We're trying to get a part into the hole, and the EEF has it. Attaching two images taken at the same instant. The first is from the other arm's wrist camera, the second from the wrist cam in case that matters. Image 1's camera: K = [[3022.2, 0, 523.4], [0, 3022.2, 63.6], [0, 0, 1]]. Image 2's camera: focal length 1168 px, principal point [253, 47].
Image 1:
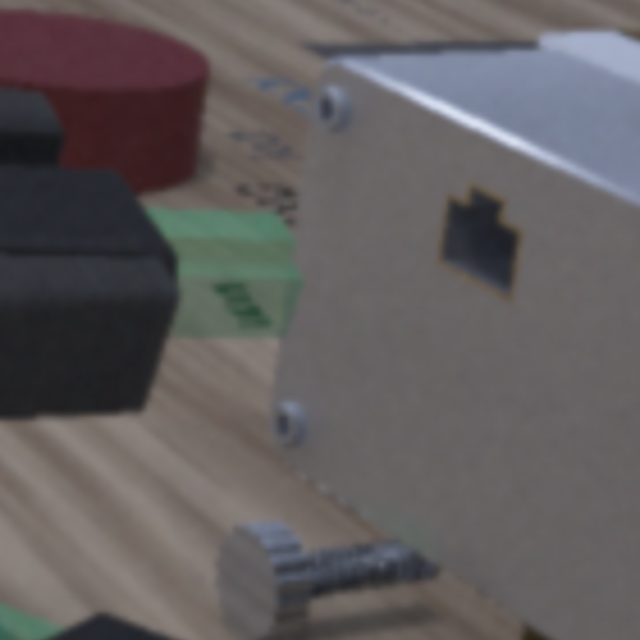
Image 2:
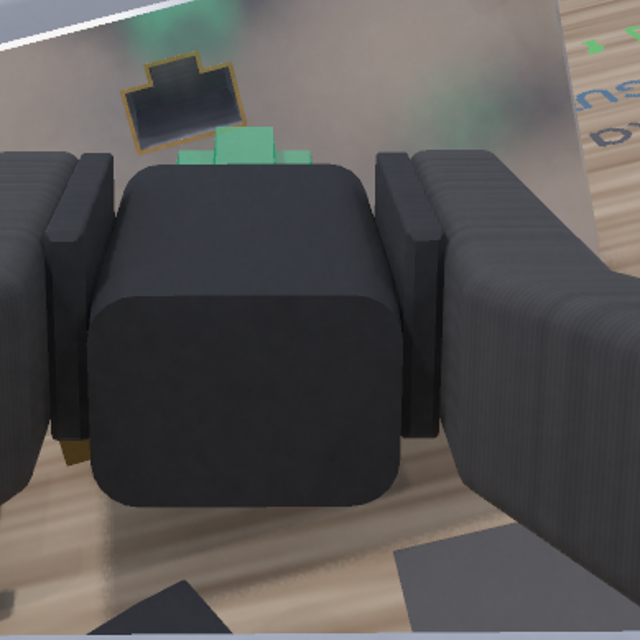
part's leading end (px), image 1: [271, 276]
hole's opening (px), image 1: [479, 247]
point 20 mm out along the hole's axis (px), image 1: [319, 261]
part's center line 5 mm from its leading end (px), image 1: [225, 275]
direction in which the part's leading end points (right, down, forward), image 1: [0.83, 0.06, 0.56]
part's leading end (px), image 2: [244, 185]
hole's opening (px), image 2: [184, 108]
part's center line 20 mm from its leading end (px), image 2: [244, 272]
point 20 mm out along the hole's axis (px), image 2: [199, 168]
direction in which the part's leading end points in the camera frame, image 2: [-0.01, -0.20, 0.98]
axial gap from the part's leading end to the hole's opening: 28.0 mm
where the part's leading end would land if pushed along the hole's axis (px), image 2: [214, 98]
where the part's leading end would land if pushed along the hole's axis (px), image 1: [500, 255]
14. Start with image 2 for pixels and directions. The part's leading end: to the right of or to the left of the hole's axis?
right
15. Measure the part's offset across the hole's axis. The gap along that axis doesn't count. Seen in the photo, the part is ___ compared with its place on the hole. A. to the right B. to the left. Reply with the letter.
A
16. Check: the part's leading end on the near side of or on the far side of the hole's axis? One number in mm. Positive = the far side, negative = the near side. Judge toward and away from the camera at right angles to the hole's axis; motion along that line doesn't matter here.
-0.1
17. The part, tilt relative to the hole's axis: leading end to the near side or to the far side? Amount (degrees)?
4° to the far side
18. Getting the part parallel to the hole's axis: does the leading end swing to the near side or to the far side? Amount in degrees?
4° to the near side
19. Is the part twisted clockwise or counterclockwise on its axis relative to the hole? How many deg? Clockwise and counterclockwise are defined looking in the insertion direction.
14° clockwise
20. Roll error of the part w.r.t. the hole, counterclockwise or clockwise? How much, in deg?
14° clockwise
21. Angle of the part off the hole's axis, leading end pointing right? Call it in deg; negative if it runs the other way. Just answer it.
6
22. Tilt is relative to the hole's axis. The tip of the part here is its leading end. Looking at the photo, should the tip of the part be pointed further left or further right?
It should be pointed further left.
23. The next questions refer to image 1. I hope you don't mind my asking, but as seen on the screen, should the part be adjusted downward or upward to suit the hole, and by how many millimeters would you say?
Upward, 1.1 mm
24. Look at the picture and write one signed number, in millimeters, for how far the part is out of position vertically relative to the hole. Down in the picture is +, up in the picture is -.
+1.1 mm
